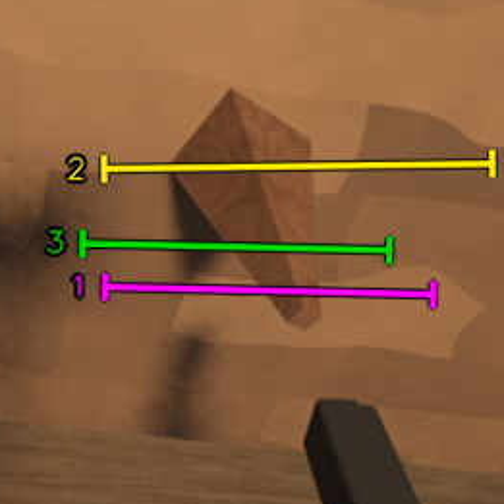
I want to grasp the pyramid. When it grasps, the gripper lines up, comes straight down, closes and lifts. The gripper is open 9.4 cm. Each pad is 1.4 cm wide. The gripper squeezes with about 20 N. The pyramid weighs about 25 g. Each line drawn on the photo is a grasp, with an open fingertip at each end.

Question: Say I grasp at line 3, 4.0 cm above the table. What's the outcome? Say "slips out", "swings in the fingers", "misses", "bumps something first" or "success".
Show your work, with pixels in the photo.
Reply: Open fingertips: (82, 243) and (389, 250)
Way in: clear.
The fingers overlap it by 3.9 cm from their tips.
They meet a corner or a slope.
That's too steep for friction to hold.
Answer: slips out
